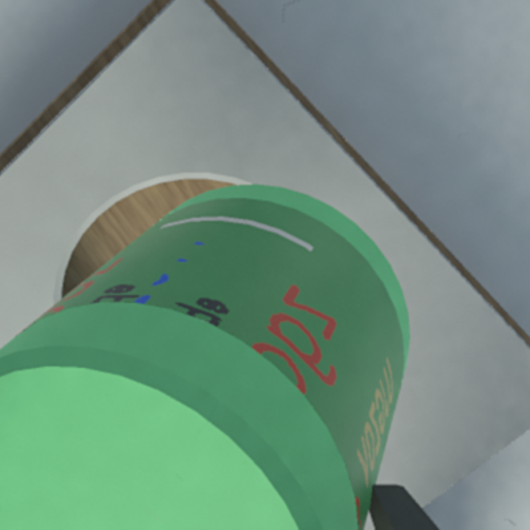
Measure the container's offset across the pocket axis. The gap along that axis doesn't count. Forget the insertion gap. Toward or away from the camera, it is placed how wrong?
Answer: Too much toward the camera
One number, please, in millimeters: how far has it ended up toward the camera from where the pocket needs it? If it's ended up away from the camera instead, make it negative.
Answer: +14 mm
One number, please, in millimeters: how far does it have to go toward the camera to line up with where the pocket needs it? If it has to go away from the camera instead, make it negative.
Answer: -14 mm
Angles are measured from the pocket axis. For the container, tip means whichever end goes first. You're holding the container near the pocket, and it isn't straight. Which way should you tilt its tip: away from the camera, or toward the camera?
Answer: toward
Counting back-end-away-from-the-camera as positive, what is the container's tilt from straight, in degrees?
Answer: -7 degrees
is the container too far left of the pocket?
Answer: no
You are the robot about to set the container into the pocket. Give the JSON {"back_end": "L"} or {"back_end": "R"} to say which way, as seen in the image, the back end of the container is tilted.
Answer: {"back_end": "L"}
